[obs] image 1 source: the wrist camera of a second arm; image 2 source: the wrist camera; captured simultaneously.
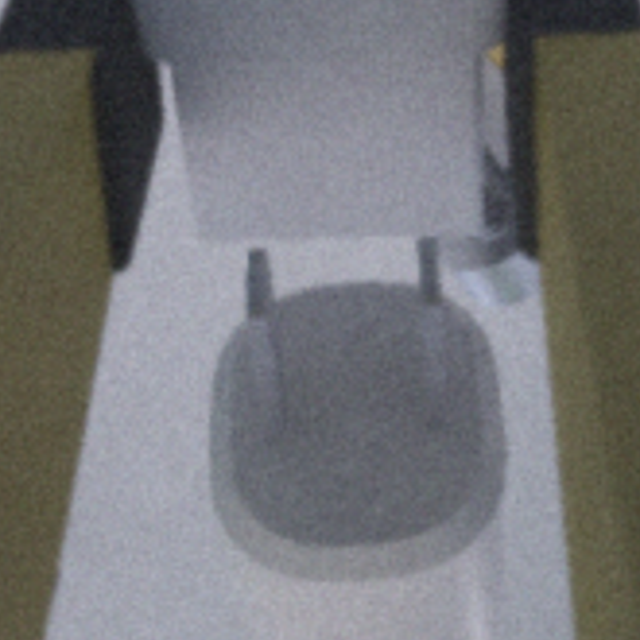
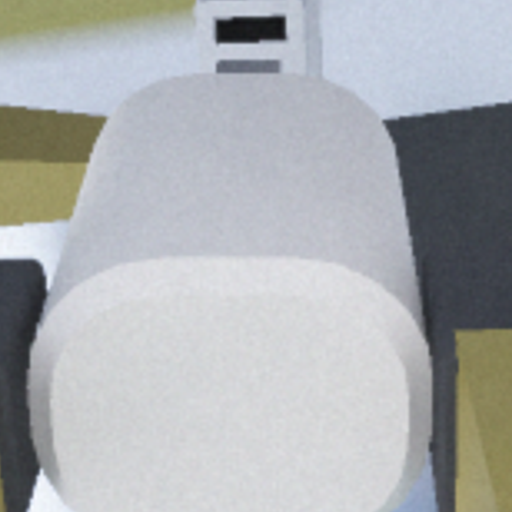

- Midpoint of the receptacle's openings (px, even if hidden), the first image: (341,174)
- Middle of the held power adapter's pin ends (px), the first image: (343,273)
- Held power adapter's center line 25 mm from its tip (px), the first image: (360,465)
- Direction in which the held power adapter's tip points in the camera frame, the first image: [-0.03, -0.76, -0.65]
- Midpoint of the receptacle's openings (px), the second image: (254,86)
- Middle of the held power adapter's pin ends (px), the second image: (250,124)
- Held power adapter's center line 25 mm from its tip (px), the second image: (243,224)
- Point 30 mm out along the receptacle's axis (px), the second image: (241,195)
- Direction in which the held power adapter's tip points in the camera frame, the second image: [-0.01, -0.43, 0.90]
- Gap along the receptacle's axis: 1.05 cm
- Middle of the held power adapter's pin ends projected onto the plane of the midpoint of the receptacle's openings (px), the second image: (254,90)
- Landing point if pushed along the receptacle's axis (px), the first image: (334,175)

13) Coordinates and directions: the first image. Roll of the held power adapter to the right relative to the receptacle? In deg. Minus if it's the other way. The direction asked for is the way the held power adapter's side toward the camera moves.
3

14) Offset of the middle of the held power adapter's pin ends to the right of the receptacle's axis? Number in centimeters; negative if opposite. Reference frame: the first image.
-0.05

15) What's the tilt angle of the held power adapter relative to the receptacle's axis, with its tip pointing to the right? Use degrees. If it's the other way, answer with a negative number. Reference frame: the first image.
0

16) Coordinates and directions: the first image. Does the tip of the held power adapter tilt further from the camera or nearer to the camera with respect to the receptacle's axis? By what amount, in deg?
1° nearer
